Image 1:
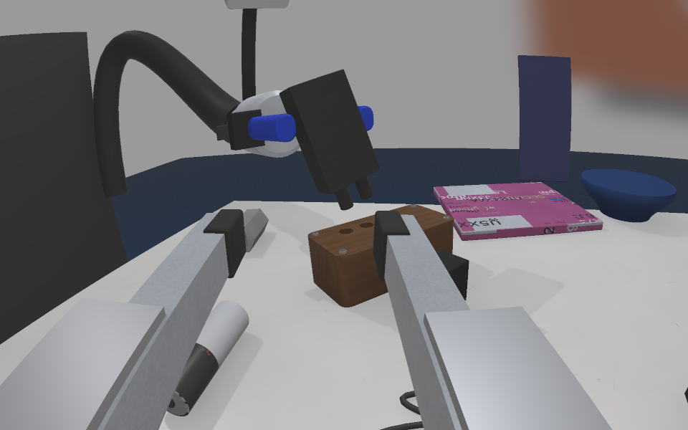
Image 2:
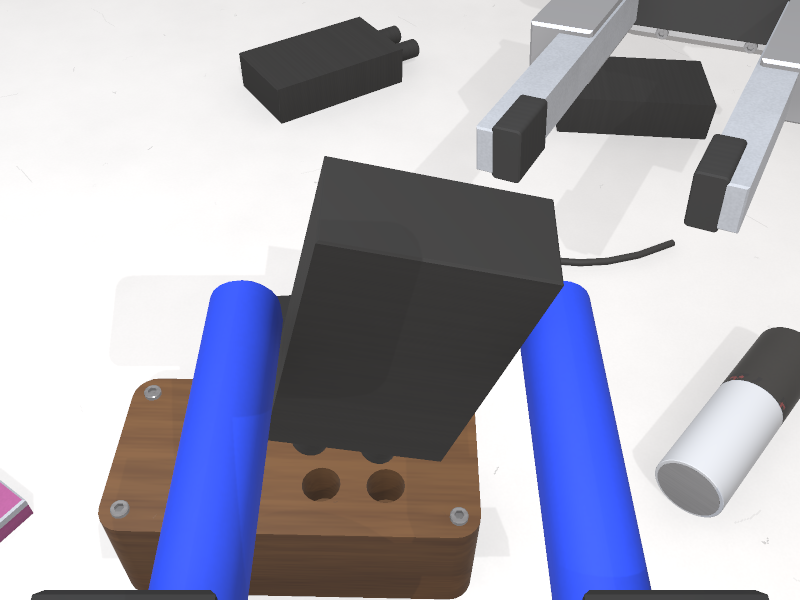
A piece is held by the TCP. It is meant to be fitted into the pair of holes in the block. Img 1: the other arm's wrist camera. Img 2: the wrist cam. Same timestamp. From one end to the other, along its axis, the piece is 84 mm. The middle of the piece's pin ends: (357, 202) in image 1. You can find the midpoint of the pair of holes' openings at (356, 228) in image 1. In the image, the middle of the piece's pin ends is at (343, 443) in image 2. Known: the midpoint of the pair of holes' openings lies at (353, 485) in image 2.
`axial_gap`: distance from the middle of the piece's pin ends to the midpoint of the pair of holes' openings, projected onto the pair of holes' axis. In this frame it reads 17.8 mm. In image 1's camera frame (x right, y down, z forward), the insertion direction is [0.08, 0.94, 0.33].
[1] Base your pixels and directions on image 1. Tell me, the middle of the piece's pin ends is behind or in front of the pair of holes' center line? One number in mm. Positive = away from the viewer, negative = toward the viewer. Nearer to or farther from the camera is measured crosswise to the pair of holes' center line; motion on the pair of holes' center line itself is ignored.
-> 0.5

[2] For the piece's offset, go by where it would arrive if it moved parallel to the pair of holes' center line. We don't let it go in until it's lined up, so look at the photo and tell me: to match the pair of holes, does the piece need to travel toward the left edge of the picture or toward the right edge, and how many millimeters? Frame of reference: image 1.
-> Toward the left edge, 1.9 mm

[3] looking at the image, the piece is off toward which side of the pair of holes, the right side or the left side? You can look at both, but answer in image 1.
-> the right side

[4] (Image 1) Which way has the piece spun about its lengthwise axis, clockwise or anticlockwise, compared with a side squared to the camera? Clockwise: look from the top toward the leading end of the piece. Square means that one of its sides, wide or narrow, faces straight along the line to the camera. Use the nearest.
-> Anticlockwise

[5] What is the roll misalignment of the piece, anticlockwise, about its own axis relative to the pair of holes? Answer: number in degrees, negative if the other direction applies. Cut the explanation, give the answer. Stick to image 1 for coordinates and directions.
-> 1

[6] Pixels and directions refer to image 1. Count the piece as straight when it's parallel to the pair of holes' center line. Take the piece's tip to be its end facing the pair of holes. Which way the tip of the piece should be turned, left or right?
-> It should be turned to the left.

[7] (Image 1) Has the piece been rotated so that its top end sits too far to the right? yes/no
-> no

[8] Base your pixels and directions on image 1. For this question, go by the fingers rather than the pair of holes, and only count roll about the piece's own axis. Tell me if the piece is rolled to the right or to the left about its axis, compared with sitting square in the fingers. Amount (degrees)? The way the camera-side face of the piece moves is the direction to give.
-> 1° left
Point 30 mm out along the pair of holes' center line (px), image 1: (353, 184)
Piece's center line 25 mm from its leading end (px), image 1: (344, 167)
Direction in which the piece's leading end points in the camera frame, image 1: [0.35, 0.89, 0.30]
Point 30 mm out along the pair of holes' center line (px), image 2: (349, 414)
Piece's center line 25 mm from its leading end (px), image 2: (365, 394)
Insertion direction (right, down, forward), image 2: [-0.01, 0.69, 0.72]
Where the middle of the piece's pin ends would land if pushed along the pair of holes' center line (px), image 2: (346, 483)
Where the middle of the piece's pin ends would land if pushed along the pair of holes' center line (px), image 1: (359, 227)
